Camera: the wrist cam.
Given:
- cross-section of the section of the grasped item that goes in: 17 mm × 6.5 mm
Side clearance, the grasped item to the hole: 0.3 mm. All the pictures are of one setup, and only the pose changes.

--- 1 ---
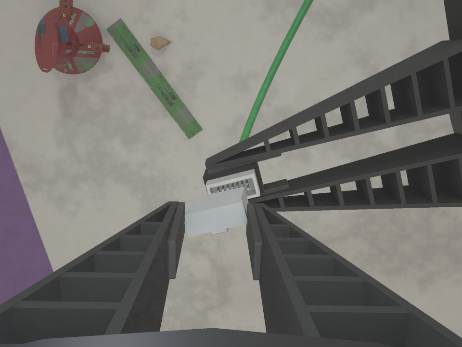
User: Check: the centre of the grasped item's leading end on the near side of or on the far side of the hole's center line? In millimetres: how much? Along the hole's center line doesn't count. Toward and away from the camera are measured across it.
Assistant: Near side, 5.2 mm
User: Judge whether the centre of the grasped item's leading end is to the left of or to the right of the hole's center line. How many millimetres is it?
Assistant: Left, 3.6 mm
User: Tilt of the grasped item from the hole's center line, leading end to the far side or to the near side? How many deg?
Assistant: Near side, 1.5°
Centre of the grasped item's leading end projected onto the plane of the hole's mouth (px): [225, 177]
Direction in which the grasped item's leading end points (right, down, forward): [0.10, -0.26, 0.96]

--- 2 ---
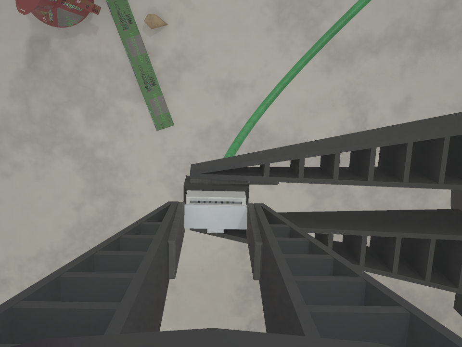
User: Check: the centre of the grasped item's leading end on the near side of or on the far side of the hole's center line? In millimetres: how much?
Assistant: Far side, 0.1 mm
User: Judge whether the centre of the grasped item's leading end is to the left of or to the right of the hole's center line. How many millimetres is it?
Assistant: Left, 0.2 mm
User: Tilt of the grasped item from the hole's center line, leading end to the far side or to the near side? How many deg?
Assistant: Far side, 14.6°
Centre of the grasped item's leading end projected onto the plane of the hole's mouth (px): [215, 211]
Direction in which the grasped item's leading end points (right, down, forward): [-0.04, 0.02, 1.00]

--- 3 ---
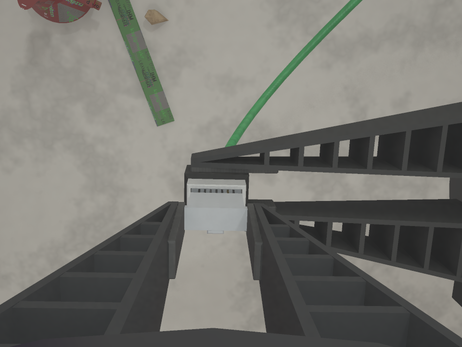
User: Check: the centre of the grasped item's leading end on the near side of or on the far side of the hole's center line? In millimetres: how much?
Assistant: 0.0 mm
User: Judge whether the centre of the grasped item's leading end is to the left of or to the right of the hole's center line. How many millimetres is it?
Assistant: 0.0 mm
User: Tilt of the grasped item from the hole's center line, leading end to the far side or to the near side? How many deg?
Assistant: 0.0°
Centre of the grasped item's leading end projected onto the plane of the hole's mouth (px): [216, 198]
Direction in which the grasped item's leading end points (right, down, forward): [-0.02, -0.23, 0.97]

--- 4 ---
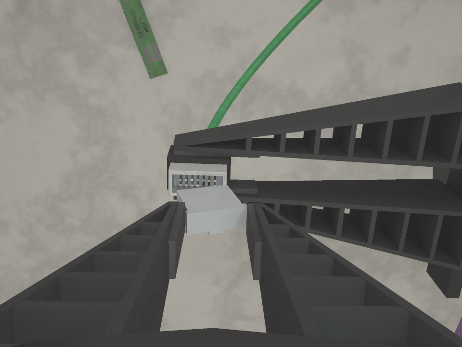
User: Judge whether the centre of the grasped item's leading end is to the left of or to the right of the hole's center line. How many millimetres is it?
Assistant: Right, 1.9 mm
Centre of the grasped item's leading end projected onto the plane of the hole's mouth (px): [202, 185]
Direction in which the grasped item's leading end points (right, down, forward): [-0.33, -0.37, 0.87]

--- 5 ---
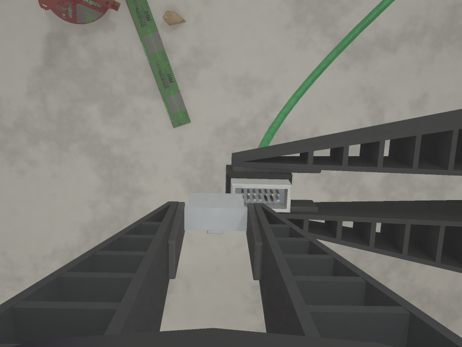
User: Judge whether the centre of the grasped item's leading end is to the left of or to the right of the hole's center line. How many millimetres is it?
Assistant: Left, 15.0 mm
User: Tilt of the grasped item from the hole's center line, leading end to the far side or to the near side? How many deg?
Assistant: 0.0°
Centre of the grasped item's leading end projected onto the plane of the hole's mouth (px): [216, 201]
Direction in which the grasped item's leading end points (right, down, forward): [-0.02, -0.23, 0.97]

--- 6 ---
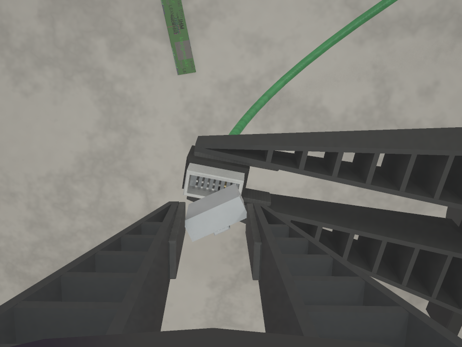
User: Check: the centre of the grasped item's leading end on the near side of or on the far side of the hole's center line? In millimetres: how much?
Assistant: Far side, 0.8 mm
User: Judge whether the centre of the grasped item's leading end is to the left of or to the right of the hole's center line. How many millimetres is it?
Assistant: Right, 2.0 mm
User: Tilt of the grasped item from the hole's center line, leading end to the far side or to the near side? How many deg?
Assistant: Far side, 8.1°
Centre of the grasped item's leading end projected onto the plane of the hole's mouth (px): [218, 191]
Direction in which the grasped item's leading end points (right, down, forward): [-0.02, -0.23, 0.97]

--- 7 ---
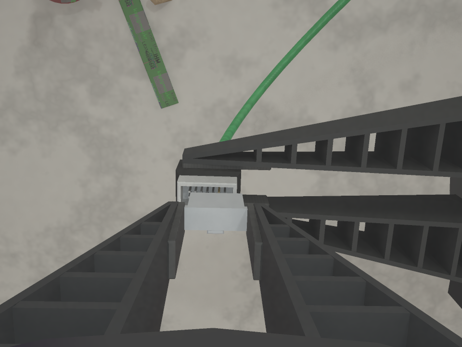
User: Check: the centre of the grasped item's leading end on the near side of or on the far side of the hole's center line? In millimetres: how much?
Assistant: Far side, 0.4 mm
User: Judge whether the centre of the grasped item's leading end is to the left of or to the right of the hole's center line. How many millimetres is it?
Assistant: Right, 3.3 mm
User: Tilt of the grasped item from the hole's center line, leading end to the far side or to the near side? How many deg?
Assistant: Far side, 3.4°
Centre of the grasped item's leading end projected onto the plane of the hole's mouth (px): [216, 199]
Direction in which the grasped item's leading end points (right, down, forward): [-0.02, -0.23, 0.97]

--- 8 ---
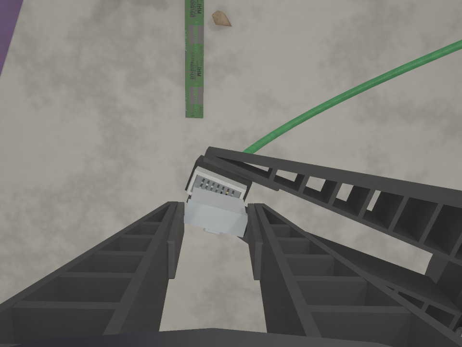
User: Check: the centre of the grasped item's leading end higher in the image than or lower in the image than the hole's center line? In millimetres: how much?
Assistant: Higher, 0.3 mm
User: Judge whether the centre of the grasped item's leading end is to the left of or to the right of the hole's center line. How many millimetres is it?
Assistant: Right, 1.8 mm
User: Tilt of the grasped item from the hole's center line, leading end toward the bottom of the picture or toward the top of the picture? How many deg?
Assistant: Up, 2.6°
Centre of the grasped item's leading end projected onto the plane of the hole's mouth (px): [220, 191]
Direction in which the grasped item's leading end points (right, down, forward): [-0.02, -0.23, 0.97]
